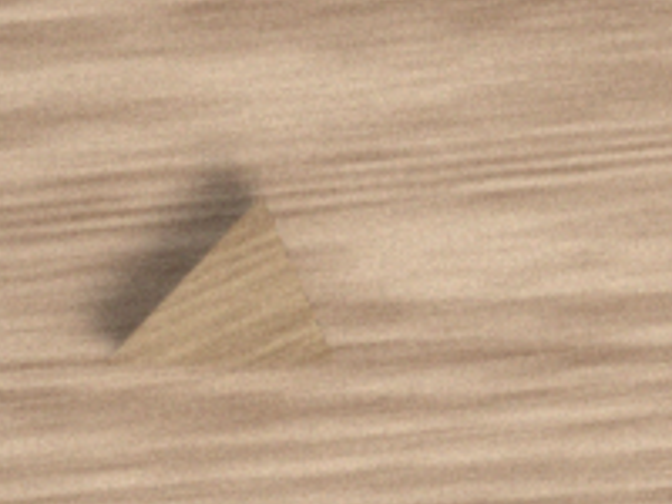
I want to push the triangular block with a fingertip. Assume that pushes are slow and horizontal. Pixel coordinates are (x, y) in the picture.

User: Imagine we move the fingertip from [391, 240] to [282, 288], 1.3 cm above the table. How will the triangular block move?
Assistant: It slides along with almost no turn.
